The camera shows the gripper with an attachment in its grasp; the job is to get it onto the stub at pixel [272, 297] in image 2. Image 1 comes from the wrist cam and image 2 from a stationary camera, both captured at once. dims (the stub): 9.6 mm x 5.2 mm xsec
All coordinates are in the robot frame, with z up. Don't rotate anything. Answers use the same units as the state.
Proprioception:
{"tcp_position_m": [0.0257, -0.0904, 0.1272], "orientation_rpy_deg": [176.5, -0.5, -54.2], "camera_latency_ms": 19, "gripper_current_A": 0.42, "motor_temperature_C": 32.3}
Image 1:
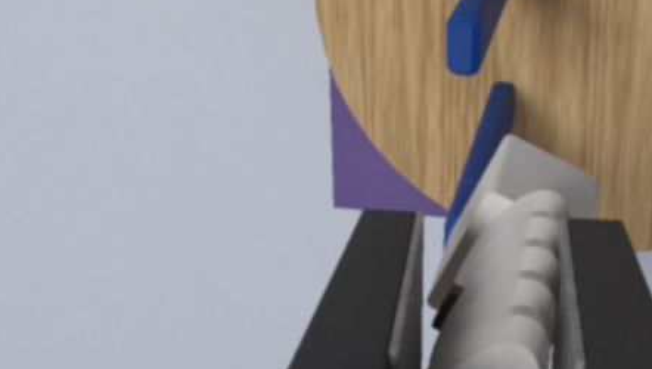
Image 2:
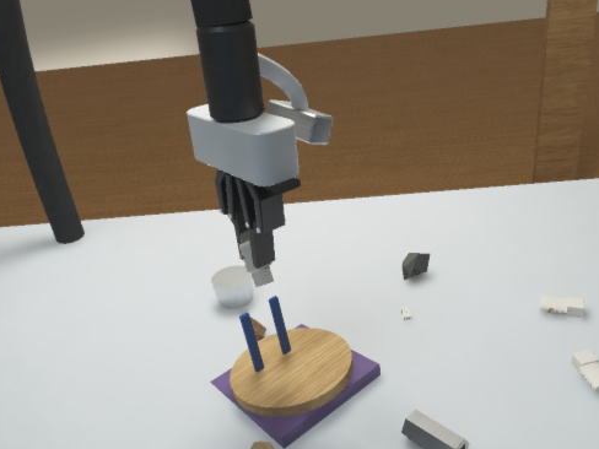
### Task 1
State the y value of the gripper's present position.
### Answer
-0.0904 m

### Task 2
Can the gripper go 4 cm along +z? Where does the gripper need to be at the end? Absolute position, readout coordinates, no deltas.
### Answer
[0.0257, -0.0904, 0.1672]
